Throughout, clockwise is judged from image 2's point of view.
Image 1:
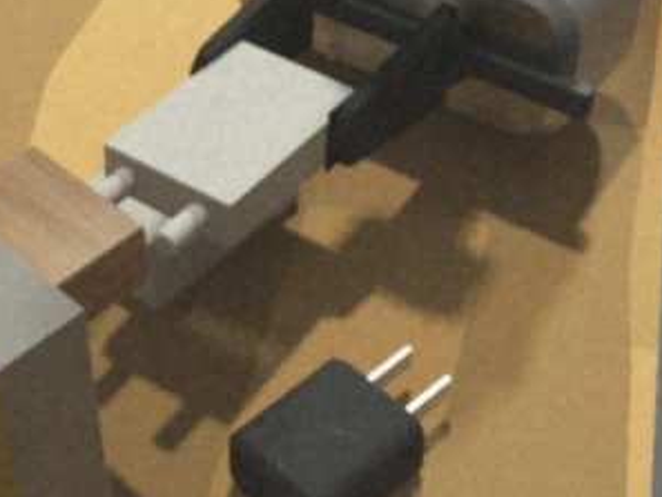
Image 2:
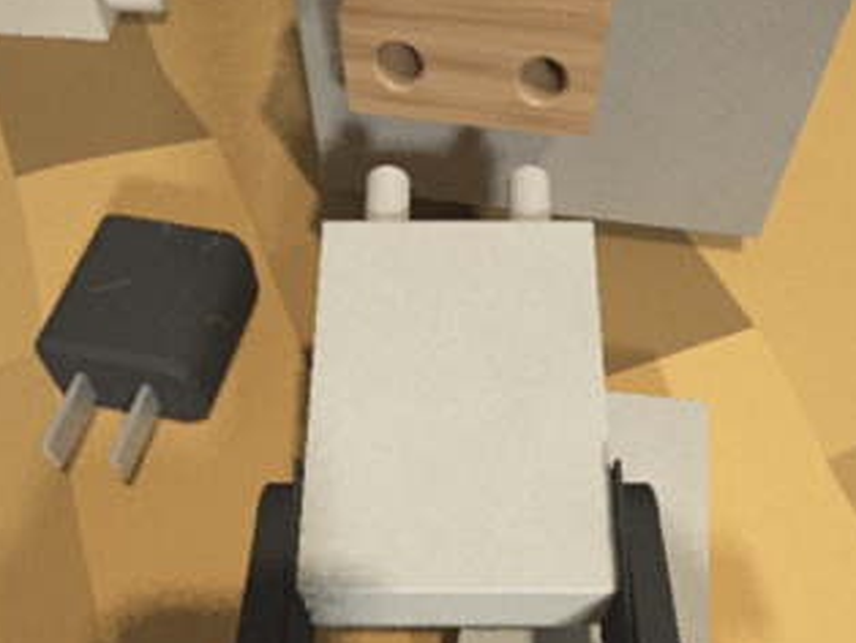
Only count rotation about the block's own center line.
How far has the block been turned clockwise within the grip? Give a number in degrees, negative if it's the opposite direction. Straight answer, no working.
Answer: 0
